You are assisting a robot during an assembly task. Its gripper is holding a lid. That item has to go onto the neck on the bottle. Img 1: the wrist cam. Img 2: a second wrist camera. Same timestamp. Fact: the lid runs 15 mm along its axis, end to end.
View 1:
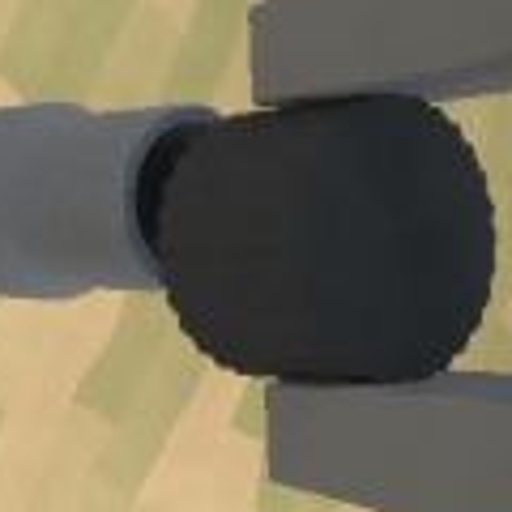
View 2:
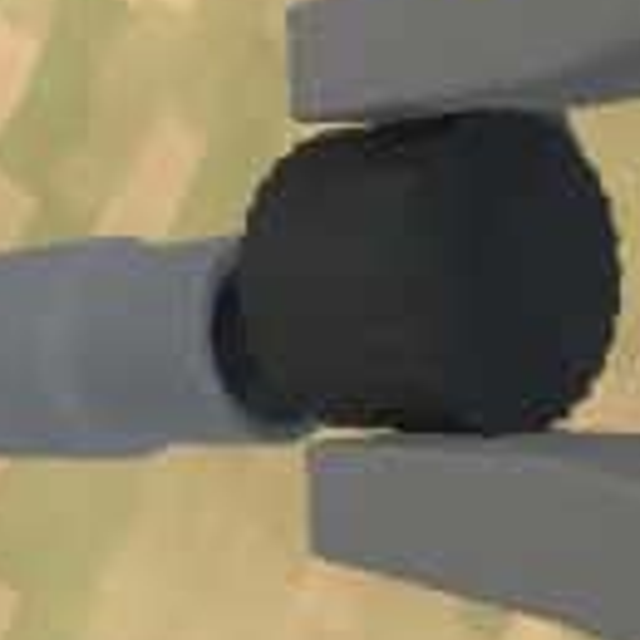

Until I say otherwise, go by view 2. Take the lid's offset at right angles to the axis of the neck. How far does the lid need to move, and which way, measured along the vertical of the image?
4.4 mm toward the bottom

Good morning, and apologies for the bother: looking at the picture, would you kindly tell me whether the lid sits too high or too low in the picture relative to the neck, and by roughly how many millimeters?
Too high, by 4.4 mm

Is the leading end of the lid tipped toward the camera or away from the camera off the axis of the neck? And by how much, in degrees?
Toward, 1°

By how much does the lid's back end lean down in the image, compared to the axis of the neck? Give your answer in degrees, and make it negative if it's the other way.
+3
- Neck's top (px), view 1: [194, 198]
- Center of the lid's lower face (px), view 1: [257, 244]
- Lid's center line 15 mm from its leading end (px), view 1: [399, 238]
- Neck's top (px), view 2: [278, 337]
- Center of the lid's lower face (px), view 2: [348, 279]
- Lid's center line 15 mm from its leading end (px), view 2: [514, 271]
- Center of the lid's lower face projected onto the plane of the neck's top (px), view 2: [275, 286]
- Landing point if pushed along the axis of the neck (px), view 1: [193, 243]

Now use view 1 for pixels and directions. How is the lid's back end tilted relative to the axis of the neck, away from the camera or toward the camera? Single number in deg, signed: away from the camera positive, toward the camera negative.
-1
